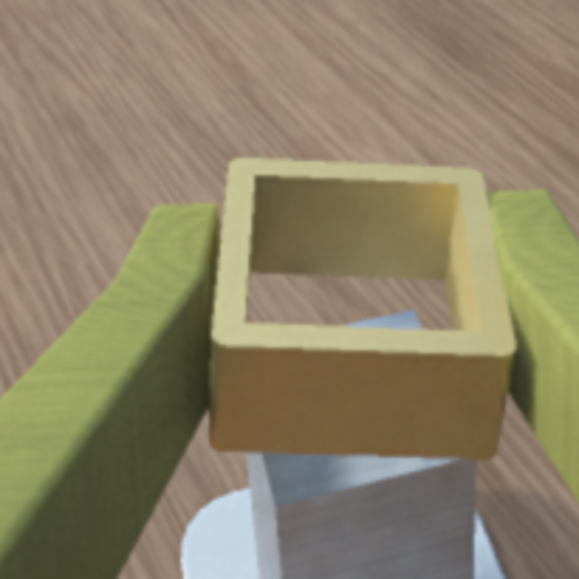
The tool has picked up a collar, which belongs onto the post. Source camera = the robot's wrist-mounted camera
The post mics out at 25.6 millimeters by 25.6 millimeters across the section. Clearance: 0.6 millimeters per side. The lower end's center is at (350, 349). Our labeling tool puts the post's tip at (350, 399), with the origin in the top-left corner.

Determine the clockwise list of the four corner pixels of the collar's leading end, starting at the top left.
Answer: (225, 254), (467, 264), (499, 462), (207, 453)
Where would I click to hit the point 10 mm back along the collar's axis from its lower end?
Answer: (356, 288)
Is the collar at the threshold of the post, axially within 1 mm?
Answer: No
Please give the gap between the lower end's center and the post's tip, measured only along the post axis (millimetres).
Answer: 9
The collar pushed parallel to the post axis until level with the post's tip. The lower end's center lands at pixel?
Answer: (352, 397)
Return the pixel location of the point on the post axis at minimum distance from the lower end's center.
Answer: (348, 351)
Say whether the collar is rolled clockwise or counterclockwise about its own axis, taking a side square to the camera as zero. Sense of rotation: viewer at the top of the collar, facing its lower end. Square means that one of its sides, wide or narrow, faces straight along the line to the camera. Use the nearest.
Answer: Counterclockwise
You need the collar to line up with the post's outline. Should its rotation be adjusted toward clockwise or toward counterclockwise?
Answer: It should be adjusted toward counterclockwise.
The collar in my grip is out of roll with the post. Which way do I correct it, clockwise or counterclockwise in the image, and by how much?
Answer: Counterclockwise, by 14°.
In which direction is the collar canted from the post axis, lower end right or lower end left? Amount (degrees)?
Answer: 6° left
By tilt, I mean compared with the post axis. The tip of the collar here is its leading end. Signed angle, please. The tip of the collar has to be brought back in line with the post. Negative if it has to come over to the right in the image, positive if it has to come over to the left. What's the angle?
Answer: -6°
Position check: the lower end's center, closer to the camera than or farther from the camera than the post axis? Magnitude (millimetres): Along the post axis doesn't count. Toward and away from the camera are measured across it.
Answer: 0 mm
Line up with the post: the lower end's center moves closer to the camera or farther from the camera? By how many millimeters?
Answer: 0 mm
